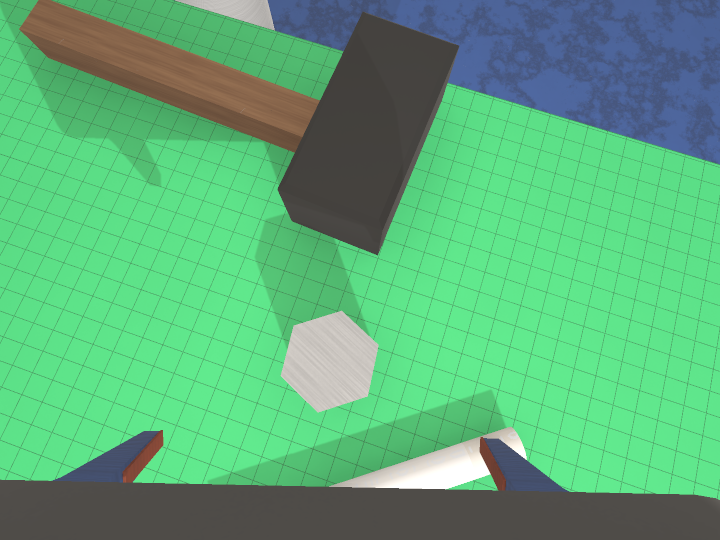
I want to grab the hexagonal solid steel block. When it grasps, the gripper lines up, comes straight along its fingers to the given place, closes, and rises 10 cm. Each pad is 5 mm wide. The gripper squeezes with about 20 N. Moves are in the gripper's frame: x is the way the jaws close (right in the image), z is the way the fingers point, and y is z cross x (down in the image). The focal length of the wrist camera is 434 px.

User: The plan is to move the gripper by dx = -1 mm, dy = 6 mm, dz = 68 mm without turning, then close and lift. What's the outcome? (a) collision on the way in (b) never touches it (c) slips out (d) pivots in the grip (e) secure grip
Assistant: e
